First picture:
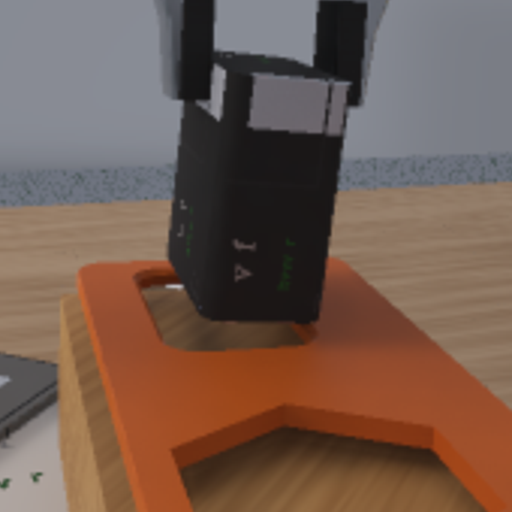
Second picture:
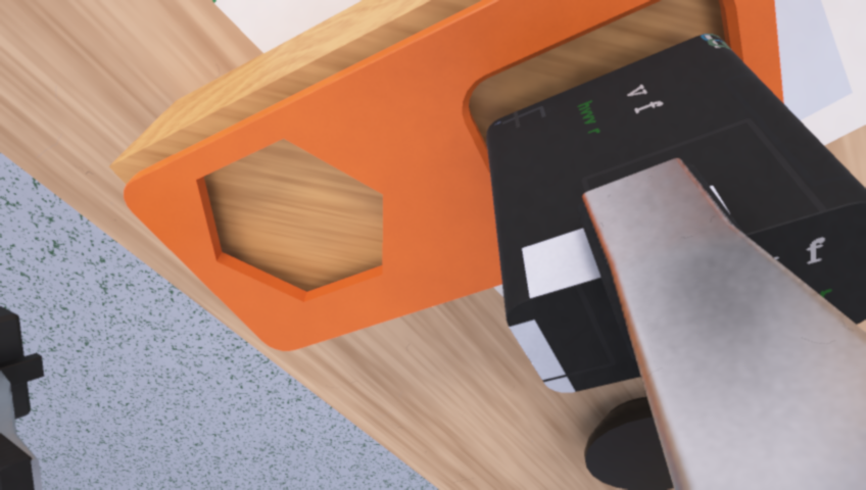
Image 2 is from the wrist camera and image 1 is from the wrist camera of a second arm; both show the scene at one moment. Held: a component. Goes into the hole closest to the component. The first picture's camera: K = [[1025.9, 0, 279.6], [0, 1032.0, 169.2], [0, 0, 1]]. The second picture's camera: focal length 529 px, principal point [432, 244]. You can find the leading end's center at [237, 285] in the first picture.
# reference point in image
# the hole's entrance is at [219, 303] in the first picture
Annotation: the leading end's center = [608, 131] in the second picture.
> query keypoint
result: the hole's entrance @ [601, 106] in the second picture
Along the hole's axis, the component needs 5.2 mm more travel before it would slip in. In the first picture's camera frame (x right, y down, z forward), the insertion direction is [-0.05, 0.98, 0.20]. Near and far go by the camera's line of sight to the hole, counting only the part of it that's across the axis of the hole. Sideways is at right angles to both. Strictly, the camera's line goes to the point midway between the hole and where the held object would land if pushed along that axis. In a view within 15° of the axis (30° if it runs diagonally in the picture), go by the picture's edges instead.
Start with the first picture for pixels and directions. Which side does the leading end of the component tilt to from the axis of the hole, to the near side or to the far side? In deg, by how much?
1° to the near side

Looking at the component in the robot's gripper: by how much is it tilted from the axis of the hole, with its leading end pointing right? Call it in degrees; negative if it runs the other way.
-4

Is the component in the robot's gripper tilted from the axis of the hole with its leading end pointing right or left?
Left

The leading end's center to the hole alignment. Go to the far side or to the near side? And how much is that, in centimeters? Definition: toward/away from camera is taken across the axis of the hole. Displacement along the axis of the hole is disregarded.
0.06 cm to the near side
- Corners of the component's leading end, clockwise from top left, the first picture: [163, 252], [265, 256], [324, 324], [202, 321]
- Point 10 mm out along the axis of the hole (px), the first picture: [221, 268]
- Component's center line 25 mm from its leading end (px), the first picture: [248, 198]
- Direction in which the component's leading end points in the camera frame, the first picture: [-0.13, 0.97, 0.19]
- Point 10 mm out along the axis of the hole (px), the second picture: [609, 123]
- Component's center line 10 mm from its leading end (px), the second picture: [617, 152]
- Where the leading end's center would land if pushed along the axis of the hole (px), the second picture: [604, 122]
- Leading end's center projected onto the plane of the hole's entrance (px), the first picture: [236, 303]
